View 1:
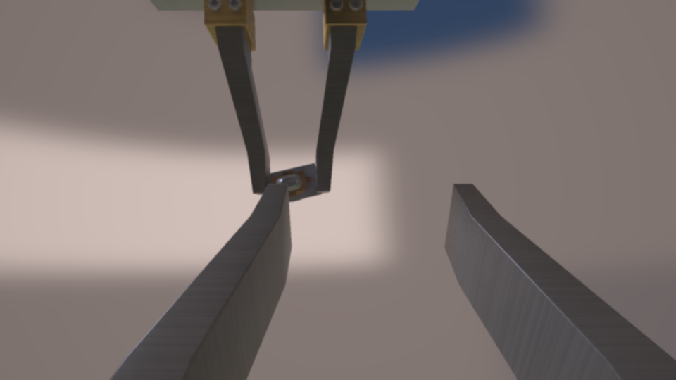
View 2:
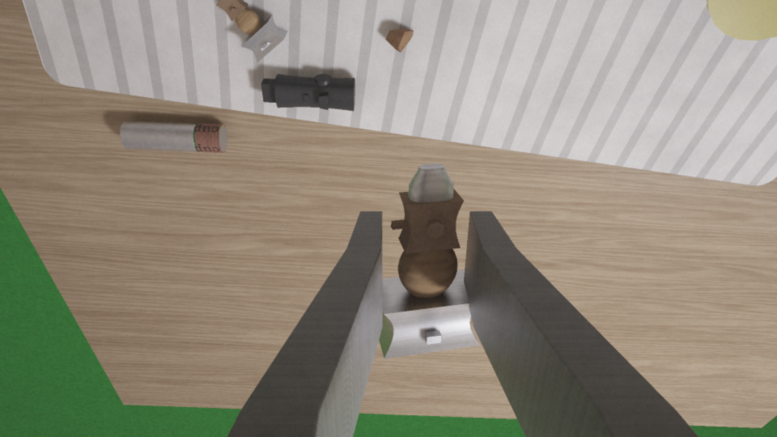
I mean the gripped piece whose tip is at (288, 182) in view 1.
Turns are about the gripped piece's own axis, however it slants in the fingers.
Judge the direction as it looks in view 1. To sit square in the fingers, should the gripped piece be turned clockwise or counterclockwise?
clockwise
